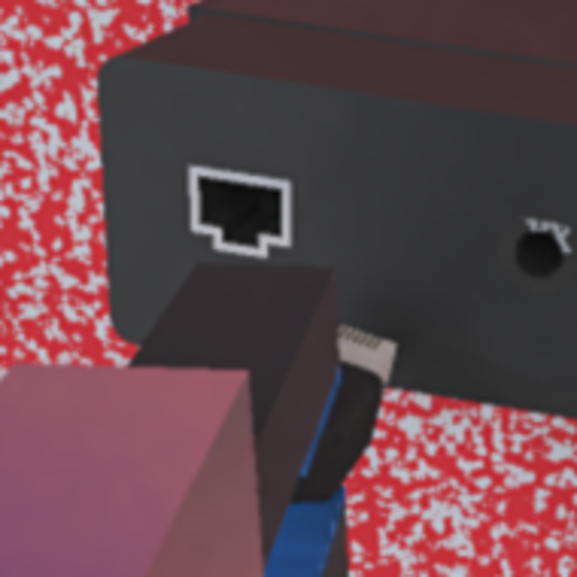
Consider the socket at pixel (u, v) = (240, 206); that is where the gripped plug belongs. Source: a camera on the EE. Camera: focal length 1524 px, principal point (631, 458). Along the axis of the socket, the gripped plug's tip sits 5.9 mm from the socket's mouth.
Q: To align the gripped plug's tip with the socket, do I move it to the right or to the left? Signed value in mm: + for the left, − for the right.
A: 17
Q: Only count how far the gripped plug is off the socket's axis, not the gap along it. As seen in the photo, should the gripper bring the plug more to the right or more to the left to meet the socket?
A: It should bring it more to the left.
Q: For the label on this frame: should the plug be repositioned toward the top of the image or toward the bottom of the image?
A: Top
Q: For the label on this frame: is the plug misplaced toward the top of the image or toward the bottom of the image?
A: Bottom
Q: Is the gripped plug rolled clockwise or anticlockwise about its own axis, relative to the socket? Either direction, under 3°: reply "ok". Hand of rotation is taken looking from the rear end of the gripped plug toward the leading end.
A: Clockwise
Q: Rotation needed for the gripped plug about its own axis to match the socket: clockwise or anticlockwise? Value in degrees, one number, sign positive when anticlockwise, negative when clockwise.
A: 11
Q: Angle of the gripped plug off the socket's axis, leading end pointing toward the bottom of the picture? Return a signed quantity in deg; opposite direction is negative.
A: 0
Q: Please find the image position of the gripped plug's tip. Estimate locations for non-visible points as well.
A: (353, 350)
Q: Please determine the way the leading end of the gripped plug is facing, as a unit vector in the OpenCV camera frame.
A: [0.16, -0.44, 0.88]
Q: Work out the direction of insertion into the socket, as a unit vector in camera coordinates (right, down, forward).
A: [0.16, -0.44, 0.88]
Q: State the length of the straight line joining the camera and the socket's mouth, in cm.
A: 22.7 cm
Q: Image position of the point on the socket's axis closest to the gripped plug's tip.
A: (223, 219)
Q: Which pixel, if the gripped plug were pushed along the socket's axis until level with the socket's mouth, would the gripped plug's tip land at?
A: (366, 335)
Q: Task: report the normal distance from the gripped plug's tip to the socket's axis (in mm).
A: 25 mm
